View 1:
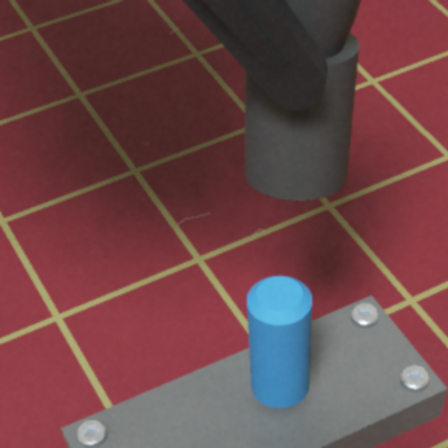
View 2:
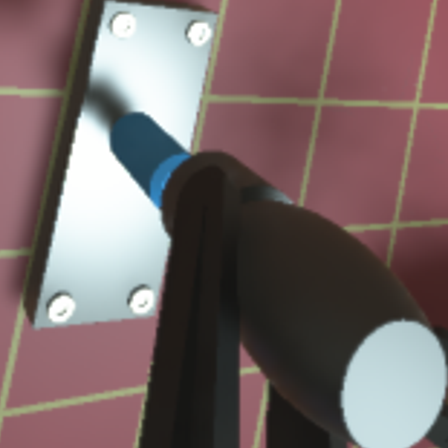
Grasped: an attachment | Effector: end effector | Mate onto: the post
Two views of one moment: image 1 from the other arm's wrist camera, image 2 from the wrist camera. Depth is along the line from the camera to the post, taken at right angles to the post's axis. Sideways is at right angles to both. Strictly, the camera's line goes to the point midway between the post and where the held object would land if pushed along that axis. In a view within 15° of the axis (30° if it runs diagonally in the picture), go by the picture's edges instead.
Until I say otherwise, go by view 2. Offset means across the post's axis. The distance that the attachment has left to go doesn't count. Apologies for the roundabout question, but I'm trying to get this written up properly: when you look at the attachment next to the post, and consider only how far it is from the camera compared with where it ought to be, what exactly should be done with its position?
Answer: Move it farther from the camera
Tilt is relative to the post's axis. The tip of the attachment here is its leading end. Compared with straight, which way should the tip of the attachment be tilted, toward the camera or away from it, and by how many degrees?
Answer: Toward the camera, 11°
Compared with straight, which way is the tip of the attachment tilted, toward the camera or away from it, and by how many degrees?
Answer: Away from the camera, 11°
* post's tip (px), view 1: (279,293)
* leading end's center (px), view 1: (296,175)
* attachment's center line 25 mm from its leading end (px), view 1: (302,35)
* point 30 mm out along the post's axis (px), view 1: (278,173)
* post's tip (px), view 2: (180,187)
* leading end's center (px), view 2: (206,200)
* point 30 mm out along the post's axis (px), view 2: (244,254)
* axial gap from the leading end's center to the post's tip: 2.22 cm
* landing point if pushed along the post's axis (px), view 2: (162,155)
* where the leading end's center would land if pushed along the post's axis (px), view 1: (294,261)
